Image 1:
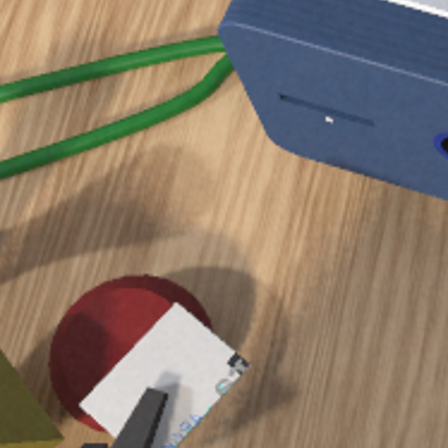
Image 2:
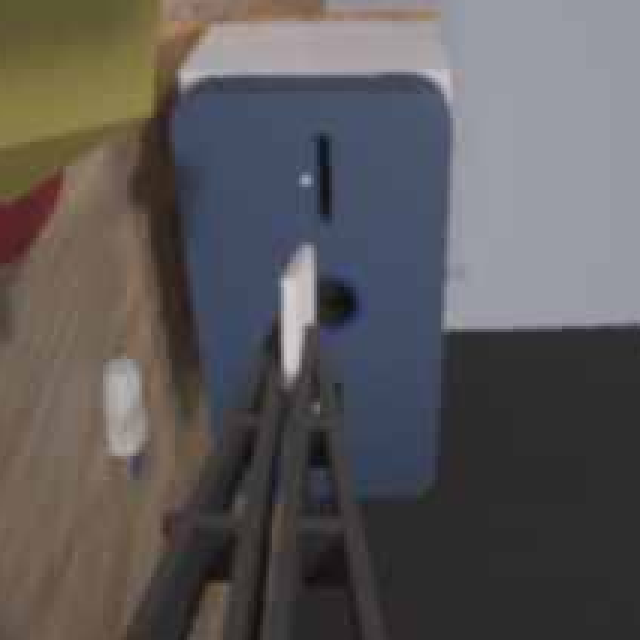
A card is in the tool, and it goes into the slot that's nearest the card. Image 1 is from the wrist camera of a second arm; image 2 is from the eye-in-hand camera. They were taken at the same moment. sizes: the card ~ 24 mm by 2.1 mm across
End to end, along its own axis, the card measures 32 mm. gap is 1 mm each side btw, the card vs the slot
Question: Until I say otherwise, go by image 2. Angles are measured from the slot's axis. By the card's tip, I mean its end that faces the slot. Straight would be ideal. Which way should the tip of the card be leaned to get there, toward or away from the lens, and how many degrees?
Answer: Toward the lens, 21°

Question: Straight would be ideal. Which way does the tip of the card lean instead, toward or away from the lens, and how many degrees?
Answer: Away from the lens, 21°

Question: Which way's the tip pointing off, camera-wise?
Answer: Away from the camera.

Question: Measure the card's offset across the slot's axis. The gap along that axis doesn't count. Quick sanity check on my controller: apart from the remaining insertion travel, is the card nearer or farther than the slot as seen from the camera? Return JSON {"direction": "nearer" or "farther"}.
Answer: {"direction": "nearer"}

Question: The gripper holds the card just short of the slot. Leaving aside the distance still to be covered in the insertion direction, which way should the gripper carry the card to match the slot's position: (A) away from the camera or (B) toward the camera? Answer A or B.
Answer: A

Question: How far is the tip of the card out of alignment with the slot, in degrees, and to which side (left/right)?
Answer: 3 degrees, right

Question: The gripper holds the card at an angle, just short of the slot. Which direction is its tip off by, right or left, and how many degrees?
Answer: Right, 3 degrees

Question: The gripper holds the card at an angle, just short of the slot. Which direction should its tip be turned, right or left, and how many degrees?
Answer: Left, 3 degrees
